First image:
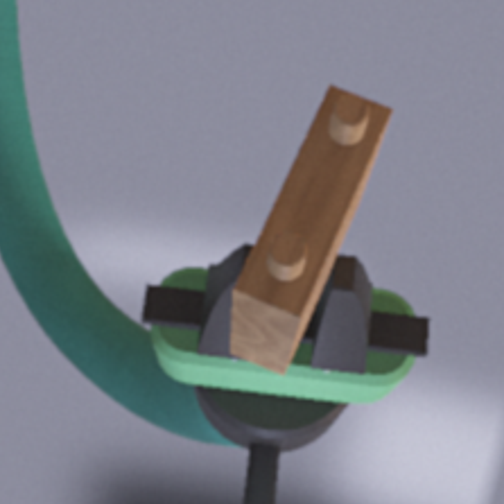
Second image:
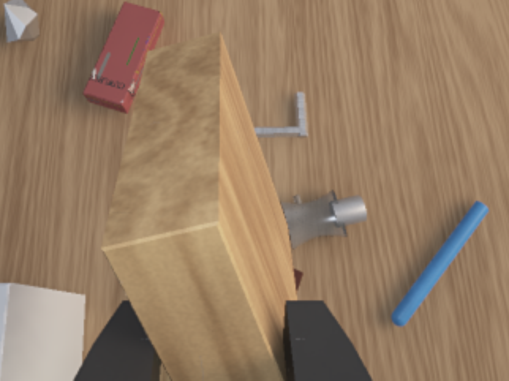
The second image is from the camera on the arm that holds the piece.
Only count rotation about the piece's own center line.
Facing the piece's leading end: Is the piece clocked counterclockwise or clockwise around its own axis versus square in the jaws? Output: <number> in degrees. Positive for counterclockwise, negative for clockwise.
-17.0
